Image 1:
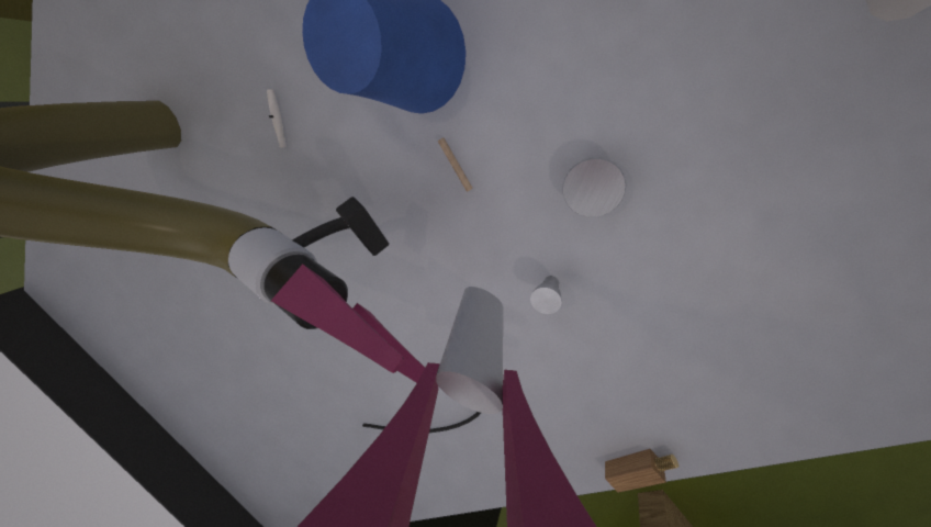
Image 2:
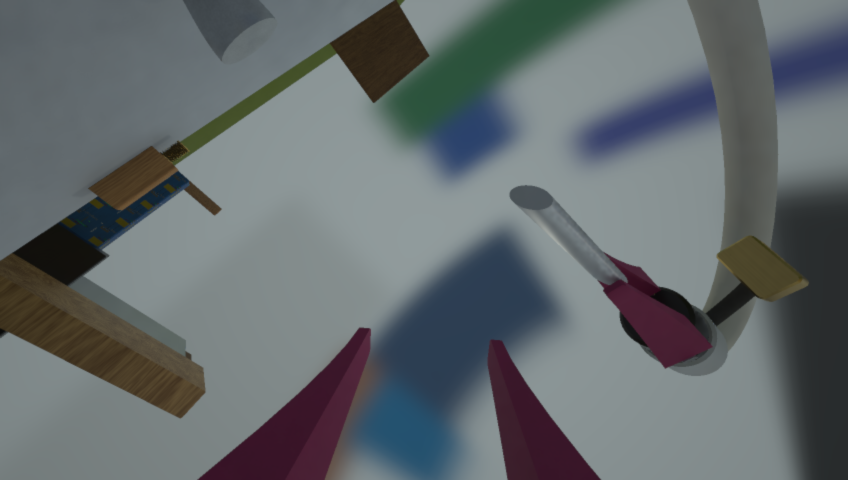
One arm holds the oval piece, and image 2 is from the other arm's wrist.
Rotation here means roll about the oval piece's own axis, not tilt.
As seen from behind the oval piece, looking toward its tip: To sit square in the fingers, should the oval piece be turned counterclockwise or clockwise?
Counterclockwise
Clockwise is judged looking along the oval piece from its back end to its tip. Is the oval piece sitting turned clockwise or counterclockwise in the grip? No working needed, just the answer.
Clockwise
